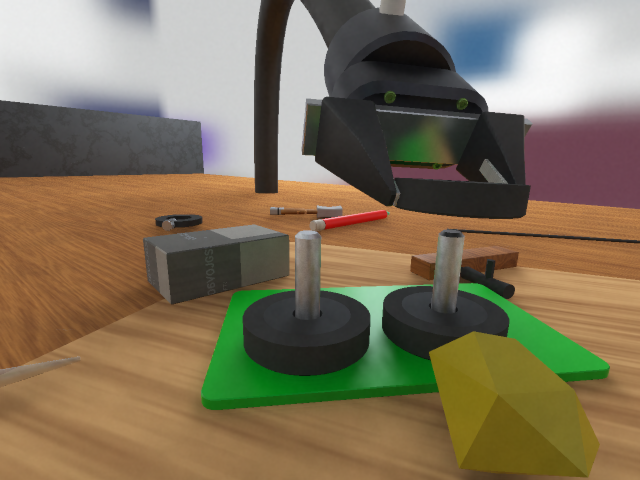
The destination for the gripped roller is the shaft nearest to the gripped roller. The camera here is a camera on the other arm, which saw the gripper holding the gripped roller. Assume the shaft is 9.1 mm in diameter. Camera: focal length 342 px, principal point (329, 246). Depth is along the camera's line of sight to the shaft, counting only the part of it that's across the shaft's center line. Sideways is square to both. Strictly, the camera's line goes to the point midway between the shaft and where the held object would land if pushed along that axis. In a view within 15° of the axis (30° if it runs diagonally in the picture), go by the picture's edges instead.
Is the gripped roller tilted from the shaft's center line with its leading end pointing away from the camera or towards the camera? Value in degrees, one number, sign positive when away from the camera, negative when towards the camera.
-2

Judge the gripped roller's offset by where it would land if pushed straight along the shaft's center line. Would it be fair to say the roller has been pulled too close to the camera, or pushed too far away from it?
pushed

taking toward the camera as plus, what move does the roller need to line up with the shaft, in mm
+4.1 mm
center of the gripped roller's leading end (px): (454, 210)
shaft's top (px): (451, 231)
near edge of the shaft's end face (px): (451, 232)
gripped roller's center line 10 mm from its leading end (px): (458, 182)
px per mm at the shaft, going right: 2.9
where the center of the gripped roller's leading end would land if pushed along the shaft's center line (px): (452, 229)
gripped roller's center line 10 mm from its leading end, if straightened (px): (457, 182)
